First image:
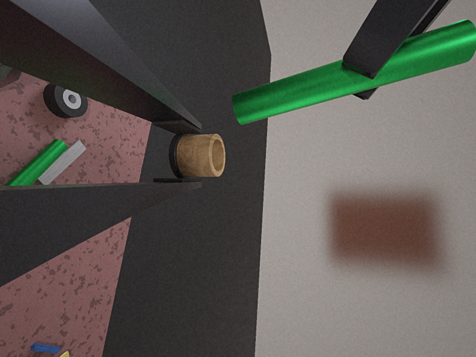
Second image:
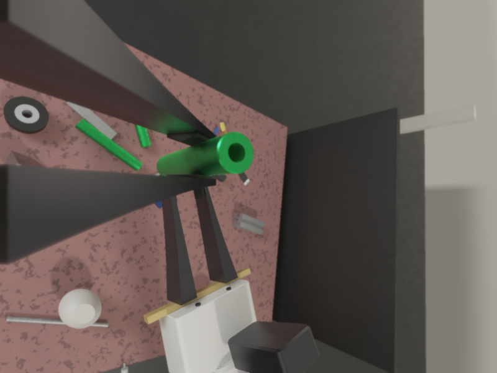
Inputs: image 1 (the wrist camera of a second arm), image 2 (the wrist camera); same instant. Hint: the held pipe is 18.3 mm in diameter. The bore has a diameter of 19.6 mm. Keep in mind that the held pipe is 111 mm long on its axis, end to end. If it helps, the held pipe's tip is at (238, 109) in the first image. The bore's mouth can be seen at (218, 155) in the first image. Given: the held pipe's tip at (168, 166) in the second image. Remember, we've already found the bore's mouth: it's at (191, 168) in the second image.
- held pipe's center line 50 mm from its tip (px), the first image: (324, 83)
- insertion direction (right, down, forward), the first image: [-0.96, 0.00, 0.30]
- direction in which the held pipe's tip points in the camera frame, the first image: [-0.93, 0.19, 0.32]
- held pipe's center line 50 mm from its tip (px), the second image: (189, 162)
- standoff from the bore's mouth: 11.7 mm
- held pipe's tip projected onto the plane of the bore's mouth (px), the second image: (162, 168)
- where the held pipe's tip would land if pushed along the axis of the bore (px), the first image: (219, 111)
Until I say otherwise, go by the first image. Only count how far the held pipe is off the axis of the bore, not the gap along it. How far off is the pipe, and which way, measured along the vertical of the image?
26.3 mm toward the top
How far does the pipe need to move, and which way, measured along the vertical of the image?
26.3 mm toward the bottom
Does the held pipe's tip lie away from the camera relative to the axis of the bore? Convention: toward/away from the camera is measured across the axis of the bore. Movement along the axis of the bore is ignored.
yes
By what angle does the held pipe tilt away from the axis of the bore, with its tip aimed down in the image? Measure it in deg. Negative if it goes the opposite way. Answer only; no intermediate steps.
11
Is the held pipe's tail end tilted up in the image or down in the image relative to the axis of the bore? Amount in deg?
up, 11°
